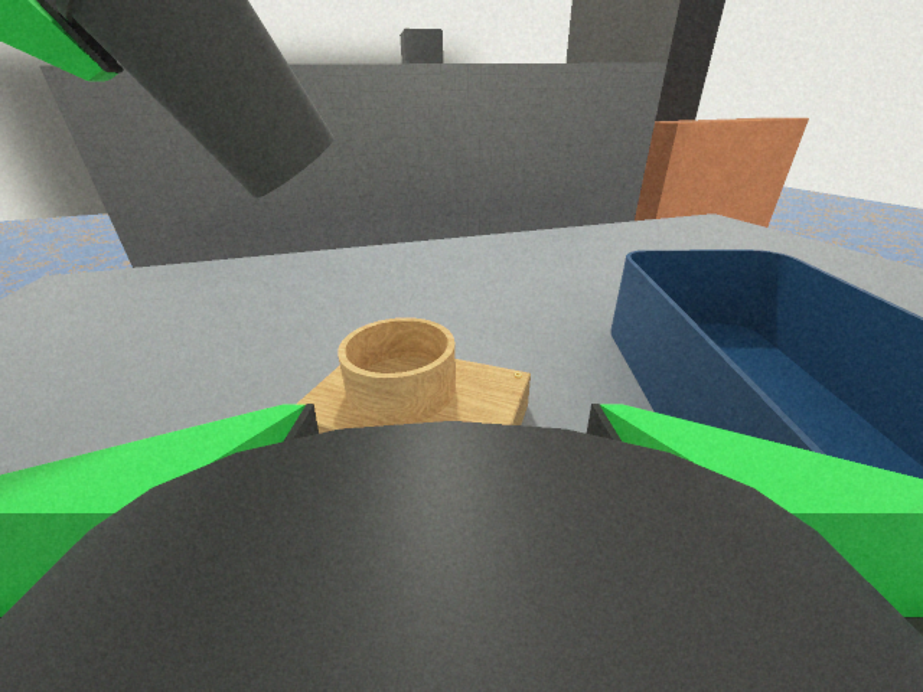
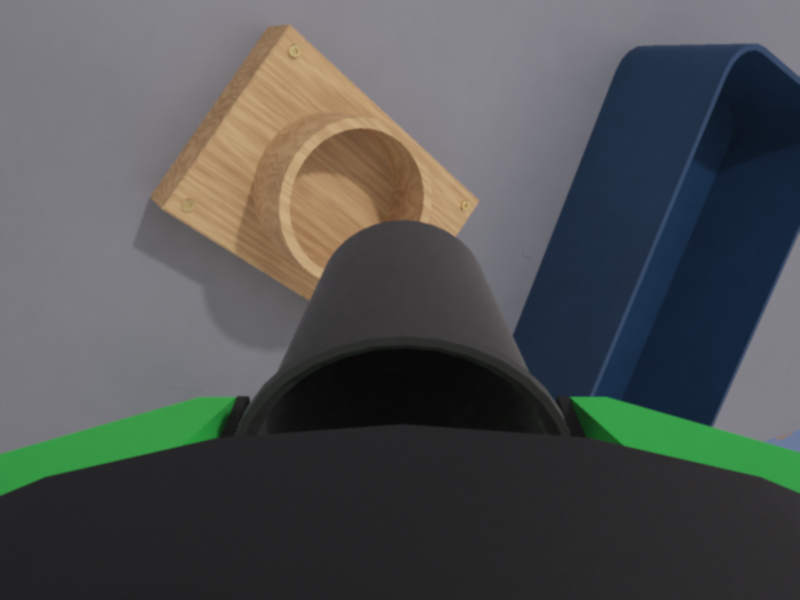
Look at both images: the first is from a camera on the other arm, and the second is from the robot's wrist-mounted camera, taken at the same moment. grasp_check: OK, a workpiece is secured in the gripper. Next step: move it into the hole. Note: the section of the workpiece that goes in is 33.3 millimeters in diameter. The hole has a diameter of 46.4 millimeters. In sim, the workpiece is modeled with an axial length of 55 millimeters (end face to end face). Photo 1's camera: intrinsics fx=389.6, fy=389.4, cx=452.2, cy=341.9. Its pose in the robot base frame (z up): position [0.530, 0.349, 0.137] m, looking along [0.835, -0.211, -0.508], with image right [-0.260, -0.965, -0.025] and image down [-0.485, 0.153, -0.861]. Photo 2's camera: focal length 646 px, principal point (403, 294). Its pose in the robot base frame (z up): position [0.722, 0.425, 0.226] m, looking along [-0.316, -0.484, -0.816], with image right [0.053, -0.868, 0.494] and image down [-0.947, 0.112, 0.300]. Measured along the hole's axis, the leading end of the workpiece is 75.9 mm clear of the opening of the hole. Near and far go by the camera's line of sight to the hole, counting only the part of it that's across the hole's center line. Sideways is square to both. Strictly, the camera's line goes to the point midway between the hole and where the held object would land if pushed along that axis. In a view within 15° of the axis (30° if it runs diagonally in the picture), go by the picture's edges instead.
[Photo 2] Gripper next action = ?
Tilt the workpiece's rear end 18.2° up in the image and 24.1° away from the camera, pivoting on its tip. Shift the workpiece 16.1 mm up in the image and 22.8 mm away from the camera. Then guide it straight in.
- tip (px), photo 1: (293, 166)
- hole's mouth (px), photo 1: (397, 343)
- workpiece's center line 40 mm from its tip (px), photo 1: (186, 31)
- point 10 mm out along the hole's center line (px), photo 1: (394, 324)
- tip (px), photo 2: (402, 301)
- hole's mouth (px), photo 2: (360, 204)
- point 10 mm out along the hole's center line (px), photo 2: (375, 210)
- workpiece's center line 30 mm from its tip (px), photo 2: (402, 382)
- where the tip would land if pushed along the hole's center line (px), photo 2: (274, 221)
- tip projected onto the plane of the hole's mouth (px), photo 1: (334, 357)
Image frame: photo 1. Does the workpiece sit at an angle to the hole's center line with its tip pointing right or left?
right
